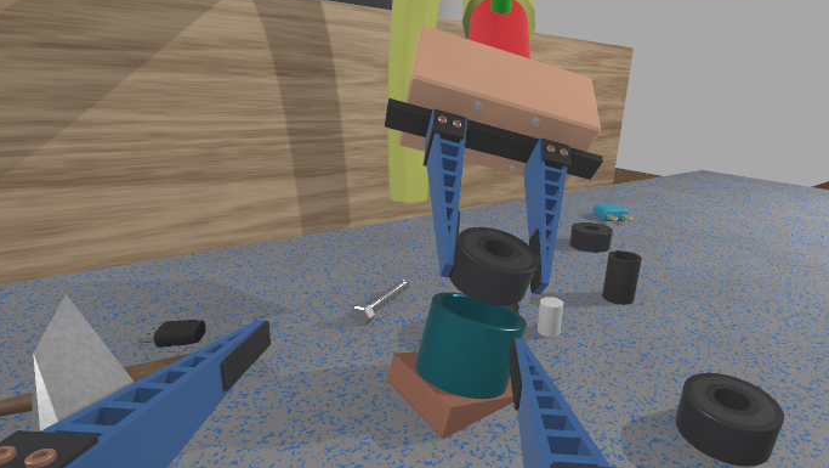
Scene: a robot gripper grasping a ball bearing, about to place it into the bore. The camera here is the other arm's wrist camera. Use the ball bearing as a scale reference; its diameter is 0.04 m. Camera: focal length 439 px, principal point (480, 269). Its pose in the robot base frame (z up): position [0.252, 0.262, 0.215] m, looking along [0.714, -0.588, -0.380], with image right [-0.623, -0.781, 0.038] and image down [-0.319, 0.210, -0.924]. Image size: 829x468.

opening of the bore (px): (479, 309)

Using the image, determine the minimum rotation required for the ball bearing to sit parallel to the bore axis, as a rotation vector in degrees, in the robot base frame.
[12, 16, 5]

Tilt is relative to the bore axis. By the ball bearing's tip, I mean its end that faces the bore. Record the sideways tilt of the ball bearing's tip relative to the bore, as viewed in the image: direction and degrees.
Left, 3°
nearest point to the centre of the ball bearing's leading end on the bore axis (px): (487, 281)

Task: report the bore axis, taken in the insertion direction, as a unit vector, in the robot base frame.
[0.00, 0.30, -0.95]
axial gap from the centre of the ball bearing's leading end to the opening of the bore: 15 mm
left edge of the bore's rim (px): (440, 298)

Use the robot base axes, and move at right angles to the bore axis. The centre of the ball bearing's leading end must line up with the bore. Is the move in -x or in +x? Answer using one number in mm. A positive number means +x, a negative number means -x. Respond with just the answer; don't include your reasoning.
-2
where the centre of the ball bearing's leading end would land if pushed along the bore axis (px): (479, 307)
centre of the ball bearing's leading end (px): (487, 280)

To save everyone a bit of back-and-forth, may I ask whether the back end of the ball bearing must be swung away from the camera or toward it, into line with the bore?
Away

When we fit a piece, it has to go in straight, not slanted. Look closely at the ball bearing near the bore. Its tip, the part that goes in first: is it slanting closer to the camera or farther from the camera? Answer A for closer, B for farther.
B
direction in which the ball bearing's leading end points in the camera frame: [-0.28, 0.81, 0.51]
